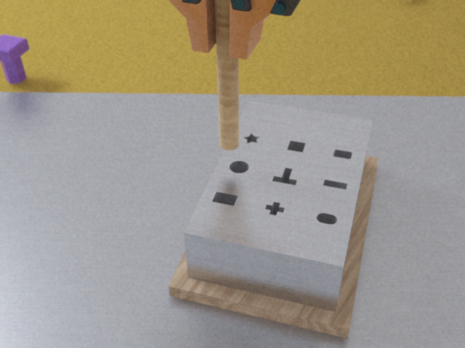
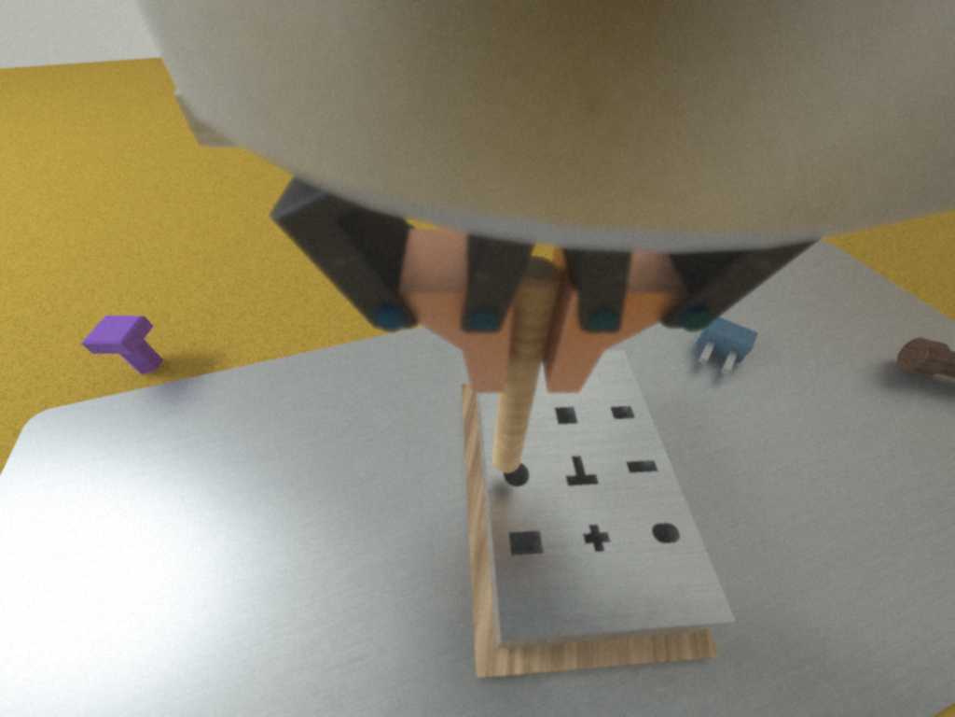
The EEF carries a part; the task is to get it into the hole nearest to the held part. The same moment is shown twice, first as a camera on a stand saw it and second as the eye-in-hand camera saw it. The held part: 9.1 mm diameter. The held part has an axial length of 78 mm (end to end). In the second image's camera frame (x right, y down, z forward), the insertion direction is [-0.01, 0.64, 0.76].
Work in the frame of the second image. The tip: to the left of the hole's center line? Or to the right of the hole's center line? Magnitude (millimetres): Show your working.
Tip at [506, 460], hole at [516, 473]
Gap along the axis ≈ 12.2 mm
Pushed straight in, it lands at [504, 476]
Its miss has a component of 11.8 px to the left
Scale that way ≈ 2.83 px/mm
Offset = 11.8 / 2.83 = 4.2 mm
Answer: Left, 4.2 mm
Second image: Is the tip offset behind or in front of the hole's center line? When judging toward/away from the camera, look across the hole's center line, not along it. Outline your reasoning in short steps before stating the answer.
The second image: tip at [506, 460], hole at [516, 473]
The first image: tip at [229, 146], hole at [239, 167]
Let g be the gap along the axis, d the offset away from the second image's camera, and s the offset to the right in the second image
s ≈ -4.2 mm
In the second image it looks 3.3 mm out along the axis: 0.41 g + 0.91 d + 0.03 s = 3.3
In the first image it looks 9.8 mm out along the axis: 0.76 g + 0.54 d - 0.35 s = 9.8
Solving: g = 12.2 mm, d = -1.7 mm
Answer: In front
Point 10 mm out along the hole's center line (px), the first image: [239, 150]
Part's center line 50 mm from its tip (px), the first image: [227, 50]
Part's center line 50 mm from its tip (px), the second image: [520, 365]
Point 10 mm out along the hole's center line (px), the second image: [519, 461]
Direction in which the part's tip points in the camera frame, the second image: [-0.01, 0.64, 0.76]
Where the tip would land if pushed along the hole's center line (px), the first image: [229, 166]
